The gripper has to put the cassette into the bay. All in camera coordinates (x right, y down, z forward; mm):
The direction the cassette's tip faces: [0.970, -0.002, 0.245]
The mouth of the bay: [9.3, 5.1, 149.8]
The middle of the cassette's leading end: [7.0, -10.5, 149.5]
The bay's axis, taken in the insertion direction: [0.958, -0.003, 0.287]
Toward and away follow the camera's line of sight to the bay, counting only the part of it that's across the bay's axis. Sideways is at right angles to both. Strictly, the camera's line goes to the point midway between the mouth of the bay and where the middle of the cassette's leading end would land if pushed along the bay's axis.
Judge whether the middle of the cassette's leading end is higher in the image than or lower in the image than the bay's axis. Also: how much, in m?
higher, 0.0155 m
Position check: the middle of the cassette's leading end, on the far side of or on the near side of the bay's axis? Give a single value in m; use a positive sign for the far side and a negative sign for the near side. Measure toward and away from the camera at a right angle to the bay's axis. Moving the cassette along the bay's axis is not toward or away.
0.0006
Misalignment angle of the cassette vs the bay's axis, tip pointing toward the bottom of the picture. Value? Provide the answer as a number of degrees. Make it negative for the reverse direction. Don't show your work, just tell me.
0
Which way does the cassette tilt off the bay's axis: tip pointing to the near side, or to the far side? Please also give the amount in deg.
near side, 2 deg
